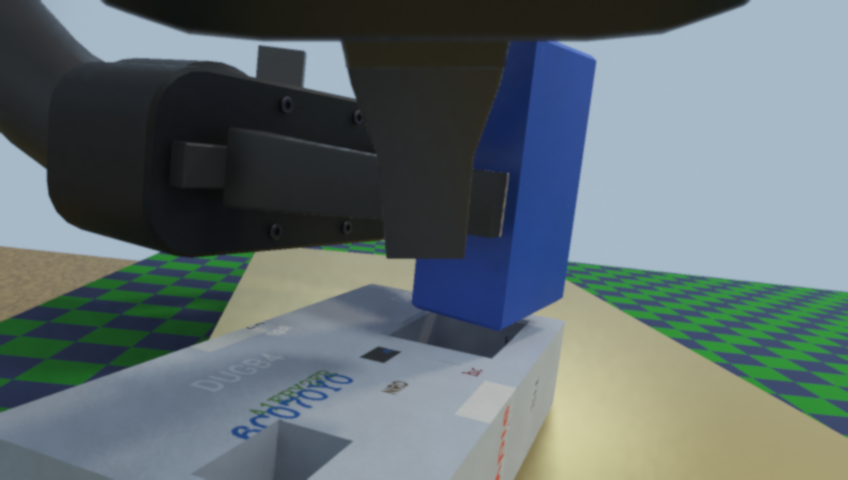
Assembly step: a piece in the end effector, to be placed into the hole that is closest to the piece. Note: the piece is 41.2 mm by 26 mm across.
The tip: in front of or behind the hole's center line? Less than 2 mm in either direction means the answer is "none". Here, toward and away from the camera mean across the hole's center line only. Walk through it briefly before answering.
Tip at [491, 304], hole at [461, 326]
Gap along the axis ≈ 6.3 mm
Pushed straight in, it lands at [488, 326]
Its miss has a component of 3.6 px away from the viewer
Scale that way ≈ 0.92 px/mm
Offset = 3.6 / 0.92 = 3.9 mm
Final answer: Behind
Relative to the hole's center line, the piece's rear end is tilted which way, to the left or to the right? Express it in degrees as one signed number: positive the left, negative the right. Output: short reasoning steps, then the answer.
Tip at [491, 304]
50 mm back along its center line: [513, 121]
If it were straight, that would be at [515, 122]
The difference has a component of 2.4 px to the left
At about 3.81 px/mm, that's 2.4 / 3.81 = 0.6 mm
Its rear end leans asin(0.6 / 50) = 1° that way, so its tip points to the right
Final answer: 1
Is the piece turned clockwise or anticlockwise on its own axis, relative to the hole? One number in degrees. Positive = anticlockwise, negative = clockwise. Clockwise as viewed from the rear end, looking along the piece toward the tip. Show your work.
Across its tip, its midline runs from [454, 295] to [530, 314]
Matched to the hole, that would run from [450, 296] to [533, 312]
So it's rolled about 12° clockwise
Final answer: -12
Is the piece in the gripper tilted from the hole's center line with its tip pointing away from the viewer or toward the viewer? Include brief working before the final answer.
If it were straight, the piece would be seen about 78° from end-on
It's seen about 74° from end-on
Its rear end leans 78 - 74 = 4° toward the viewer, so its tip points away from the viewer
Final answer: Away
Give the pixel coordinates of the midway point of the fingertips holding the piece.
[539, 204]
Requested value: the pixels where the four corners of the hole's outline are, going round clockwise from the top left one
[384, 333], [439, 303], [526, 320], [489, 357]
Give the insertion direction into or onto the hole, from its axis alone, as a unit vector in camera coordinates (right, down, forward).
[-0.12, 0.98, 0.14]
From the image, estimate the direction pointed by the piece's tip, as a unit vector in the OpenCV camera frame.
[-0.10, 0.98, 0.19]
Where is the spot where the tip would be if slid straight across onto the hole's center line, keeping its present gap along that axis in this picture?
[464, 304]
